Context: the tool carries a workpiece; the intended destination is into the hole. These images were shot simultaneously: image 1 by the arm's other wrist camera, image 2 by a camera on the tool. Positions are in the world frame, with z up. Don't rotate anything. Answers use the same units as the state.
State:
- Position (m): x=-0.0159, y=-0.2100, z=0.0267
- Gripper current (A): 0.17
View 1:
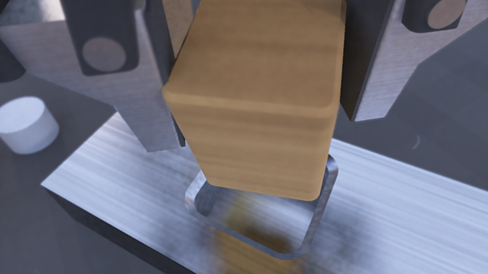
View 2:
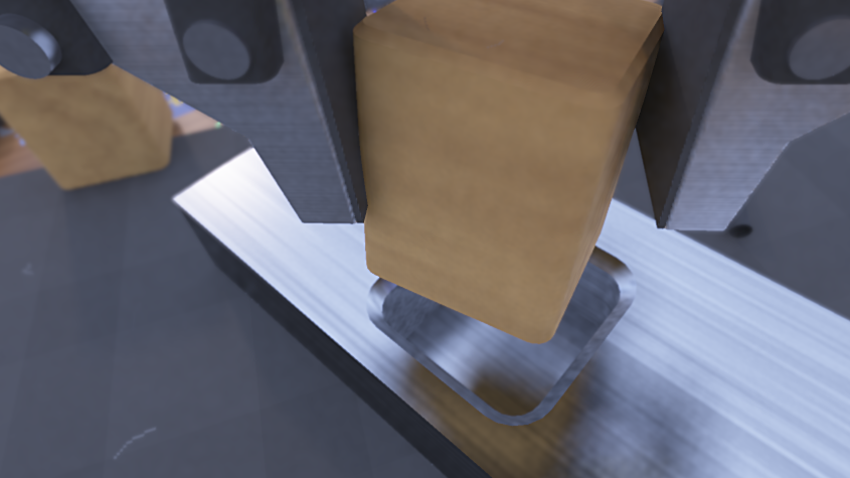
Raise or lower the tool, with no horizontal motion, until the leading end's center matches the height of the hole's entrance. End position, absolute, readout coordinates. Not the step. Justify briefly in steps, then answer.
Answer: Now at x=-0.0159, y=-0.2100, z=0.0267
Move by x=0.0000, y=0.0000, z=-0.0124
x: -0.0159 + 0.0000 = -0.0159
y: -0.2100 + 0.0000 = -0.2100
z: 0.0267 - 0.0124 = 0.0143
Answer: x=-0.0159, y=-0.2100, z=0.0143
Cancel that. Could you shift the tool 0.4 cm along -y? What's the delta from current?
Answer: x=0.0000, y=-0.0040, z=0.0000
